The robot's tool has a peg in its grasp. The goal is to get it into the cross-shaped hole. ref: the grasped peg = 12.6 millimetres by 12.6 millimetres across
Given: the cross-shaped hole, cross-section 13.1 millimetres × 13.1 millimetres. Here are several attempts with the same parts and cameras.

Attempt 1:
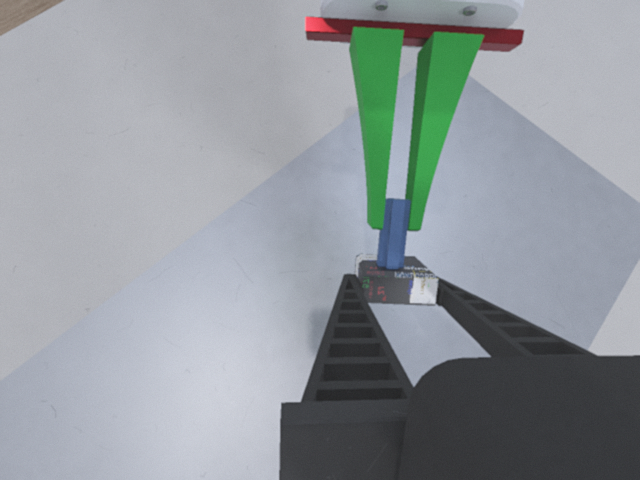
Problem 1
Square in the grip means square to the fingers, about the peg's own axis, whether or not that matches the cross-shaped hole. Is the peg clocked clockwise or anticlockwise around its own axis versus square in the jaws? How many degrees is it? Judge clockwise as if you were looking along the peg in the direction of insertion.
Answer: 0°
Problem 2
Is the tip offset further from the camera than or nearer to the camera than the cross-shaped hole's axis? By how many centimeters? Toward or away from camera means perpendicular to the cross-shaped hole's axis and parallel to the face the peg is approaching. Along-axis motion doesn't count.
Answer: 0.00 cm
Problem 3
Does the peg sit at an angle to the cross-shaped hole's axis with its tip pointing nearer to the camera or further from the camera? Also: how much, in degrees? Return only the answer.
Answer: 0°
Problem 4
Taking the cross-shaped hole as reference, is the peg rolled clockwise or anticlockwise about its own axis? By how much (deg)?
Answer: 0°
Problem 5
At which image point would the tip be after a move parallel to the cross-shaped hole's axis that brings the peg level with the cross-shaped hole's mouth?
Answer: [389, 265]
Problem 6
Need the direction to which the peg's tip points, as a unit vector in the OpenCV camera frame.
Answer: [-0.05, 0.97, 0.22]

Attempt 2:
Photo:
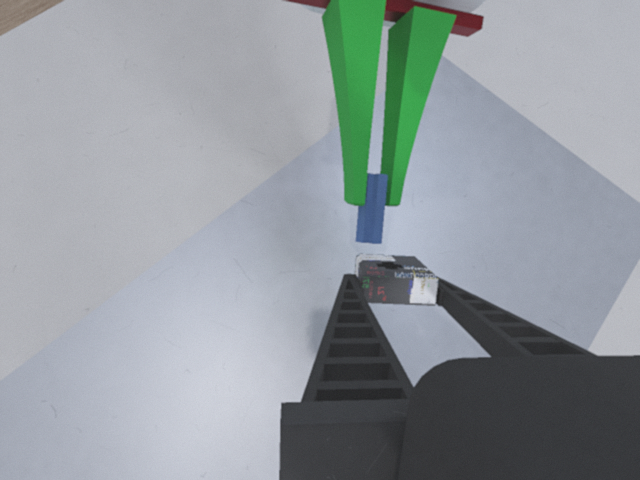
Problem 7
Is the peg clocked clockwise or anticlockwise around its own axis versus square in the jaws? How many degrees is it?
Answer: 18° anticlockwise
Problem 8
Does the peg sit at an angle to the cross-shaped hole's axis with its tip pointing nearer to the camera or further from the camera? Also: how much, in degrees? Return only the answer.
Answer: 7° nearer
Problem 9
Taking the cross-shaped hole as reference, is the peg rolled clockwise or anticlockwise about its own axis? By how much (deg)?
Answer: 33° anticlockwise
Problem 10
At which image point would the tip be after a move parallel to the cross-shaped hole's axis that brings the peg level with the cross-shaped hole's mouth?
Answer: [366, 264]
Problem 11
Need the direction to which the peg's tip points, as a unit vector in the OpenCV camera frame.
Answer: [-0.07, 0.99, 0.10]
